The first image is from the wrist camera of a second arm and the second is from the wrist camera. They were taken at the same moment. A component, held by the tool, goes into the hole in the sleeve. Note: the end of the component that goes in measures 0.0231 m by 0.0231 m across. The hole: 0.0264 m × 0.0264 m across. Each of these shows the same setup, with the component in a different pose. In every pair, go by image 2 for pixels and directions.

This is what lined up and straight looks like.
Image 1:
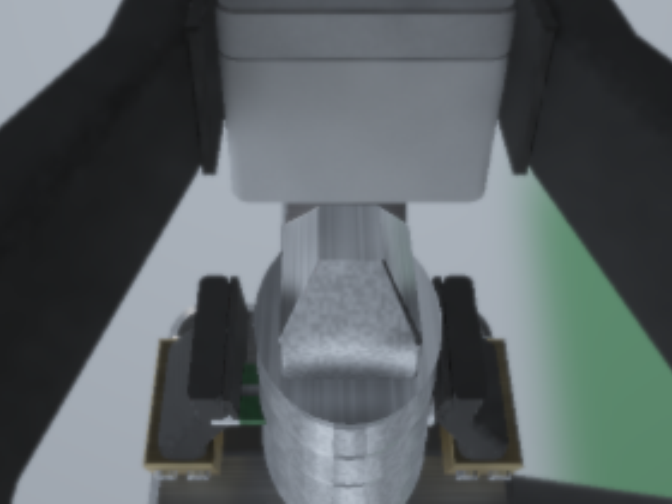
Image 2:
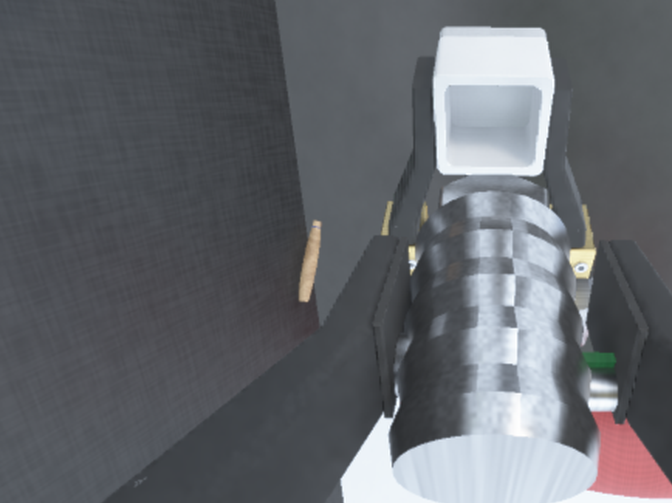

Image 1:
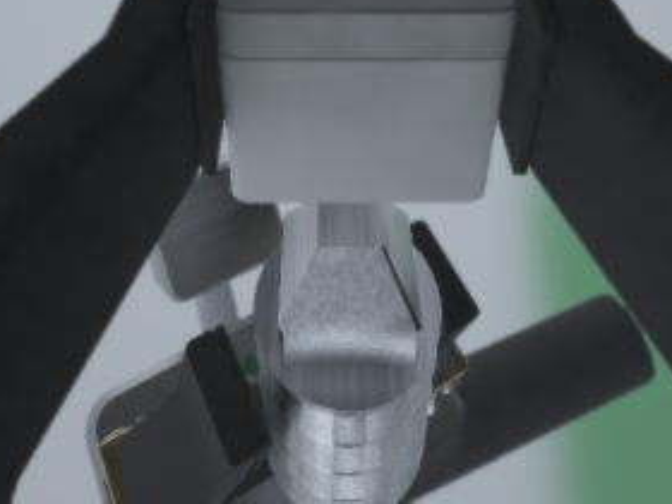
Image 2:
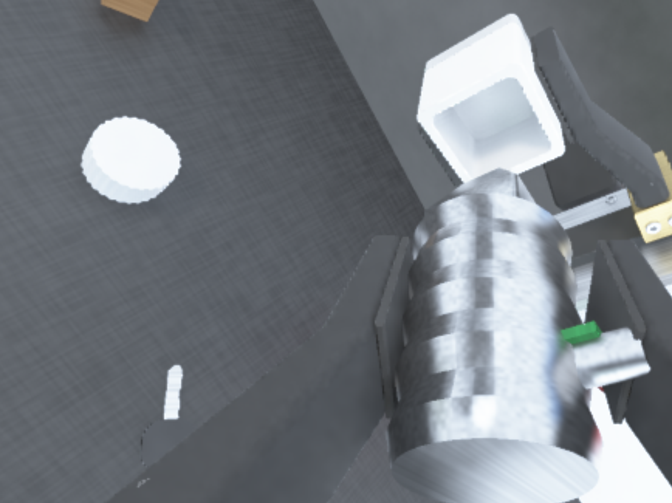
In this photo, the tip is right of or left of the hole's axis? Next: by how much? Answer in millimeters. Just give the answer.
0.5 mm left
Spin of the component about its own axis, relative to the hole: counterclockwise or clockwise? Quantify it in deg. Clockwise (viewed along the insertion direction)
0°
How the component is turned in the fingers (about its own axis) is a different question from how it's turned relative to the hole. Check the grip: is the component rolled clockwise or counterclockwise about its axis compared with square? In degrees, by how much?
30° counterclockwise
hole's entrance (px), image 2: (492, 135)

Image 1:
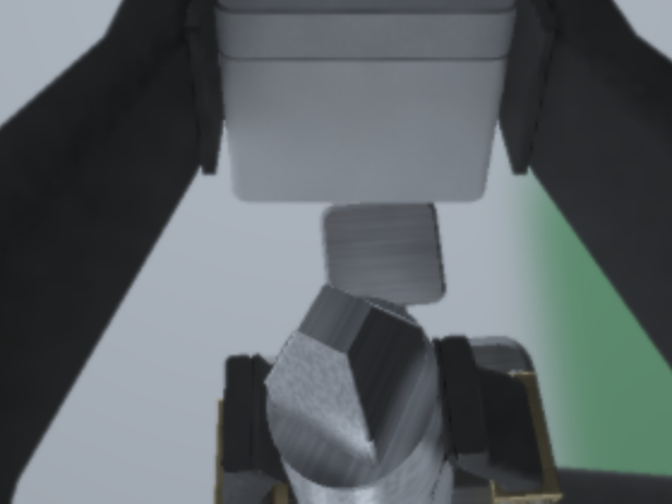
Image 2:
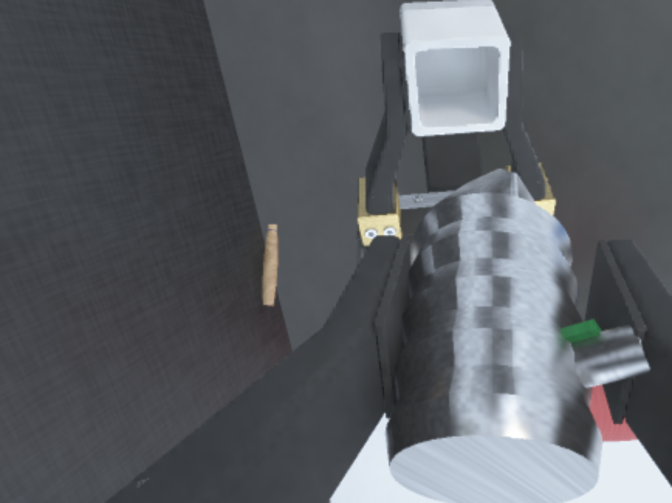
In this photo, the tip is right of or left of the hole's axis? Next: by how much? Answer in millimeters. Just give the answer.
2.4 mm right
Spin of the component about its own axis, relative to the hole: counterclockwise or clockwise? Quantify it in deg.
31° counterclockwise
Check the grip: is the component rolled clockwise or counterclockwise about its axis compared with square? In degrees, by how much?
31° counterclockwise
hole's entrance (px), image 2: (458, 89)

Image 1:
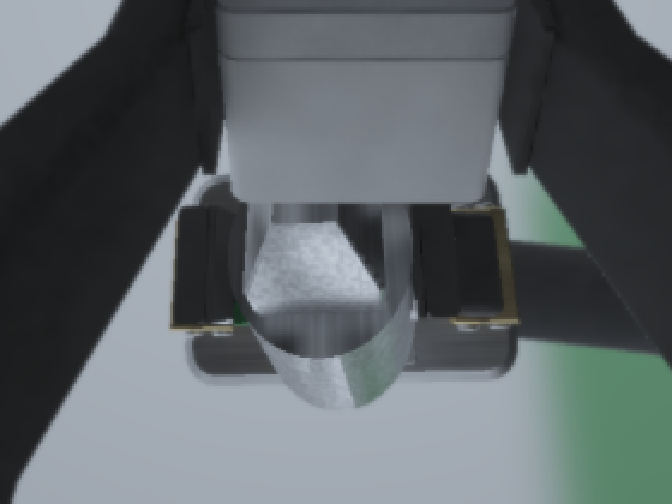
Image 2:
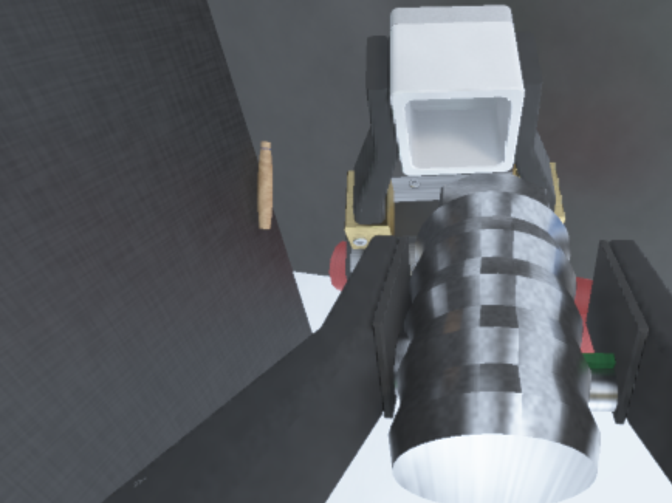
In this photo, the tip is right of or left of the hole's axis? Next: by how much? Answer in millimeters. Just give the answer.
7.4 mm right
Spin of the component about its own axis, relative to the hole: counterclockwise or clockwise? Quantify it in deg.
0°
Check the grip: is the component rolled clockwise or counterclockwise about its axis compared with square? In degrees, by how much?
1° clockwise
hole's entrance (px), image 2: (457, 137)

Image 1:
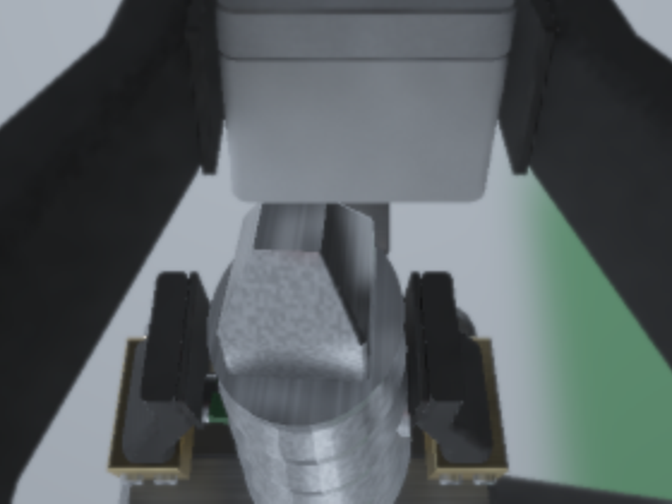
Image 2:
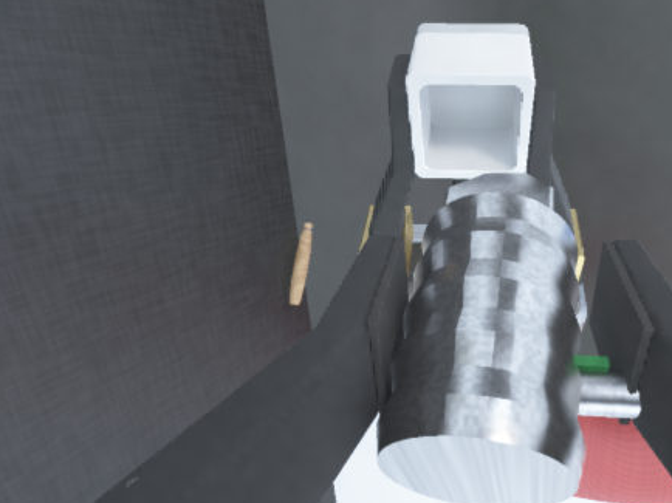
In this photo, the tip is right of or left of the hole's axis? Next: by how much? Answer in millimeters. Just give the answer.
9.3 mm right
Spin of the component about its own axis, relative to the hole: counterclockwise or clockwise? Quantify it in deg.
6° counterclockwise
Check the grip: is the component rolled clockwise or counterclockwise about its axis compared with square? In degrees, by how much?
6° counterclockwise
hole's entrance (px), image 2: (470, 131)

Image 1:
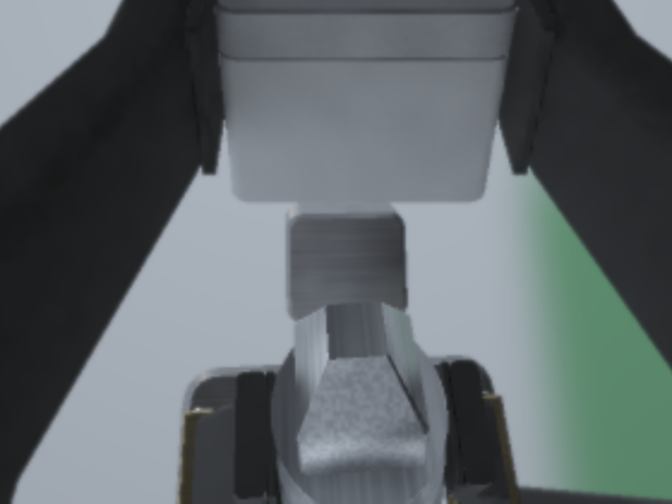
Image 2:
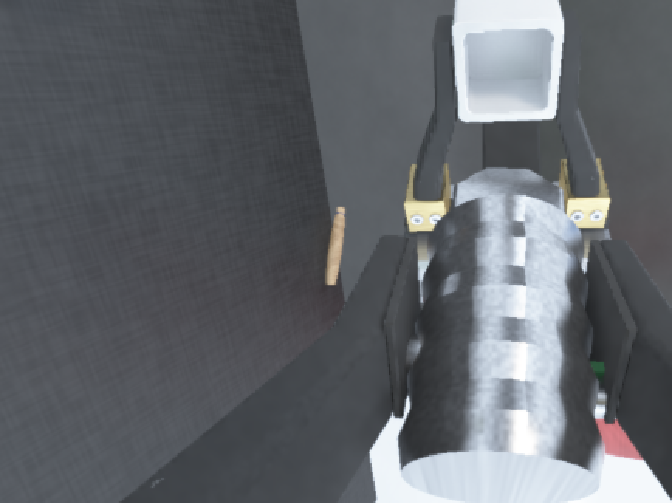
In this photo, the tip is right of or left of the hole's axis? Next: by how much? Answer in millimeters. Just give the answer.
1.6 mm left
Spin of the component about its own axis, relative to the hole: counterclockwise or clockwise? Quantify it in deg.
3° clockwise
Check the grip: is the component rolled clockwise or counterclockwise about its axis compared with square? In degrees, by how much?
0°
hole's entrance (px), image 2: (507, 74)
